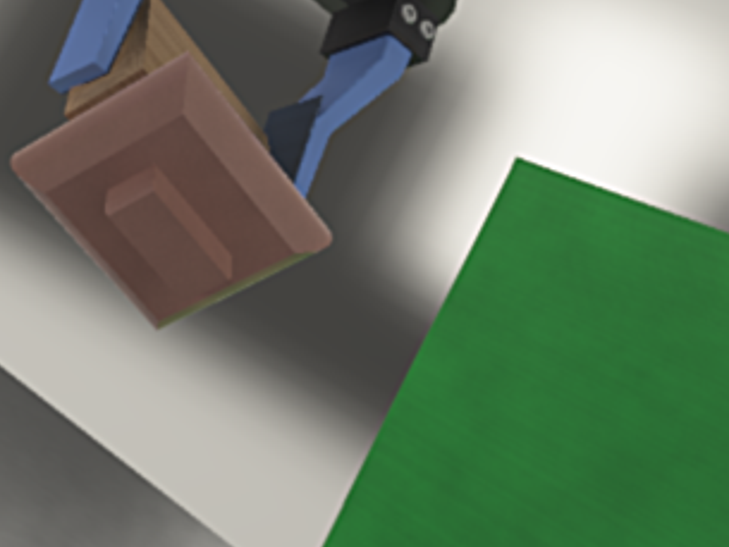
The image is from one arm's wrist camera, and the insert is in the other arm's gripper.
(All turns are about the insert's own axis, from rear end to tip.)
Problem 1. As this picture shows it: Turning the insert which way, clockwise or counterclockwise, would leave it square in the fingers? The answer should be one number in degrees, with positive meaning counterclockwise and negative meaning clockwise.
11
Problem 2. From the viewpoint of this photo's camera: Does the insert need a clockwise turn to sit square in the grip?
no
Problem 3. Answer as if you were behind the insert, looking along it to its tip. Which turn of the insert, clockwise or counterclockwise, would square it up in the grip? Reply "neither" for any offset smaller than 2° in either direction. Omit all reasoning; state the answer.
clockwise
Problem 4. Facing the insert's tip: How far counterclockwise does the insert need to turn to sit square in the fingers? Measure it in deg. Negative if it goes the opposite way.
11
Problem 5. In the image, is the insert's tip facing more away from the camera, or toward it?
toward
